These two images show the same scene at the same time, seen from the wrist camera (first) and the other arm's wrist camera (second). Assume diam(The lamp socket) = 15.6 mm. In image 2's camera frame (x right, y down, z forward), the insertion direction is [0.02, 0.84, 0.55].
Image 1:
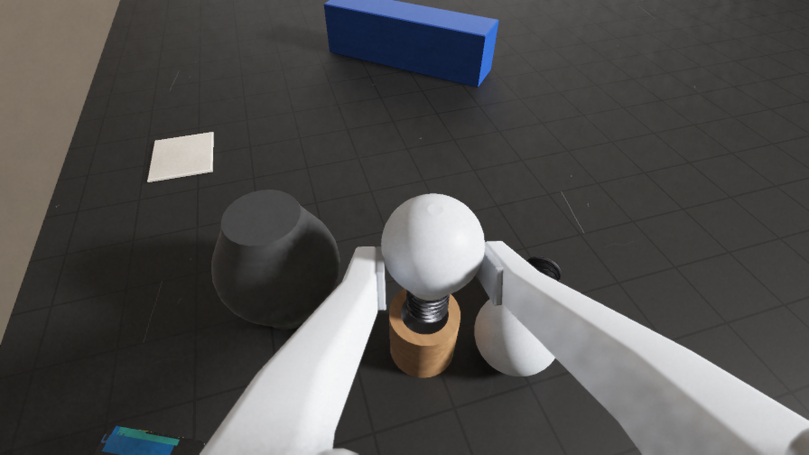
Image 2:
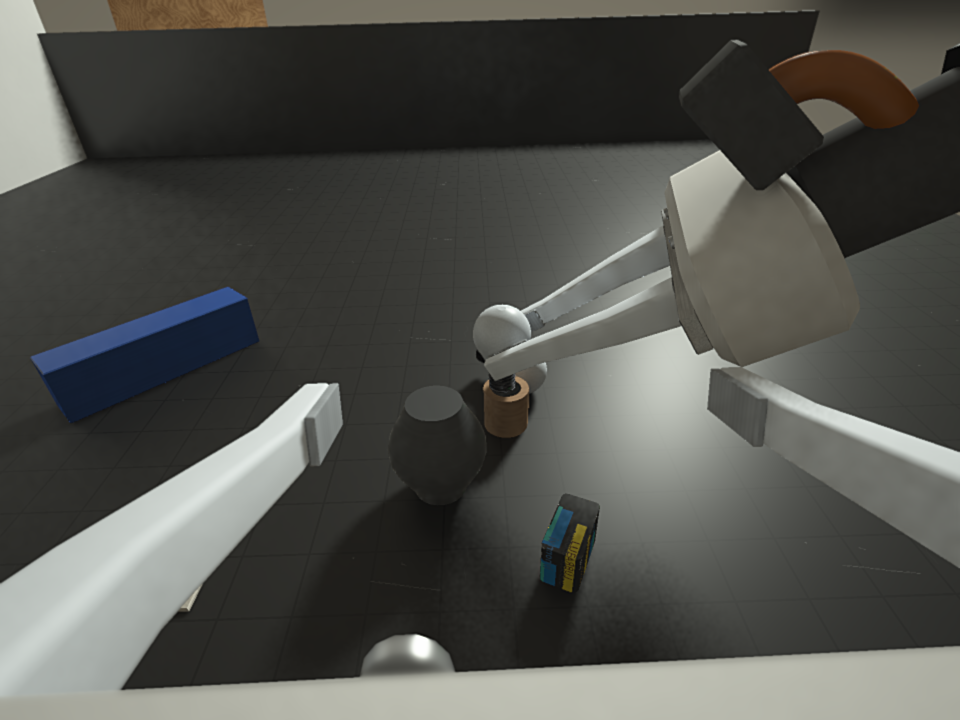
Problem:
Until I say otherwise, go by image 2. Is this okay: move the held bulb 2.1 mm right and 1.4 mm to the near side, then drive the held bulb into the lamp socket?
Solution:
Yes. It's already straight, so go ahead.
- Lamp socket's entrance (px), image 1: (424, 313)
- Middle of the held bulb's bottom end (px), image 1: (426, 305)
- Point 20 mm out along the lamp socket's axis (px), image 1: (427, 276)
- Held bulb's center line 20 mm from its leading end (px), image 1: (430, 269)
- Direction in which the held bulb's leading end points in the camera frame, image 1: [0.01, 0.67, 0.74]
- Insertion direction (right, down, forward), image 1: [0.01, 0.67, 0.74]
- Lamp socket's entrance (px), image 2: (506, 387)
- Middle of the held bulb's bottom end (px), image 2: (502, 385)
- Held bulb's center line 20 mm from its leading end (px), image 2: (501, 352)
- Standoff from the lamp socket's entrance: 0.5 mm
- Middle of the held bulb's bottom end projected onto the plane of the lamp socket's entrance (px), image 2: (502, 386)
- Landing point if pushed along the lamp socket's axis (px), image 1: (426, 306)

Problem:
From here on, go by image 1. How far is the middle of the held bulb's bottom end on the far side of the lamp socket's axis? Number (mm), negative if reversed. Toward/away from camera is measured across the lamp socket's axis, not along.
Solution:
+2.5

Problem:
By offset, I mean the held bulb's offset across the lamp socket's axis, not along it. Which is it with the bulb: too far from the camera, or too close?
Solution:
Too far from the camera, 2.5 mm.
